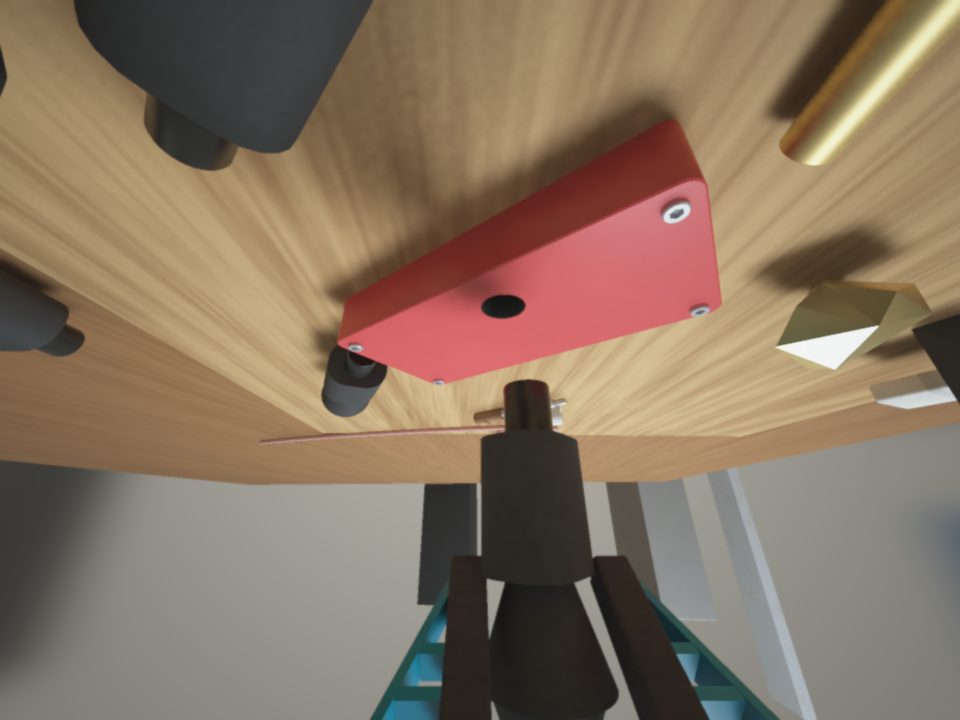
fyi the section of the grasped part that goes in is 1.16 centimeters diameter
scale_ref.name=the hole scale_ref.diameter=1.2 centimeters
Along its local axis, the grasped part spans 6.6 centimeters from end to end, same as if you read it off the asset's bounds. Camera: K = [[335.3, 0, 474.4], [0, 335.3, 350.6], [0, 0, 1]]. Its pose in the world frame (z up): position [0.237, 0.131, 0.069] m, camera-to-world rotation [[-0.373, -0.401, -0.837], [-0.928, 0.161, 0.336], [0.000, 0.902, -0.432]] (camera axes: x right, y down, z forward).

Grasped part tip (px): (525, 386)
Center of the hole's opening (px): (503, 307)
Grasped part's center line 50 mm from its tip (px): (543, 636)
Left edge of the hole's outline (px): (482, 308)
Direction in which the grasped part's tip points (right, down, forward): [0.00, -0.90, 0.43]
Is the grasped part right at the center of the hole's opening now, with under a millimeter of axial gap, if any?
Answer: No
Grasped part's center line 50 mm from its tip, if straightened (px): (543, 636)
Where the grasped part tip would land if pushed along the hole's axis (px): (520, 310)
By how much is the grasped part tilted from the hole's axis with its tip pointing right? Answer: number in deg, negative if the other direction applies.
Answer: 0
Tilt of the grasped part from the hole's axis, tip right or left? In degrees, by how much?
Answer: 0 degrees
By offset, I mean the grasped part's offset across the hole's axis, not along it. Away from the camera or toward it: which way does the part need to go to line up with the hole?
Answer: toward
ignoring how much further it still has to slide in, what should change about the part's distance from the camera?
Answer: make it closer
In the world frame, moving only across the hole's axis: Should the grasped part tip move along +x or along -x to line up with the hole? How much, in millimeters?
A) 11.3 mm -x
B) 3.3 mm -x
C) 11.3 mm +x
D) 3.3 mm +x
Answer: D
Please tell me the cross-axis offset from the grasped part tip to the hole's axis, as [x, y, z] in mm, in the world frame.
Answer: [3.3, 4.1, 0.0]
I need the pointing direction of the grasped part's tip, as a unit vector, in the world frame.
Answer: [0.00, 0.00, -1.00]
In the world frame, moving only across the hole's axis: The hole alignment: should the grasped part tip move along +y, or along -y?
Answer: +y
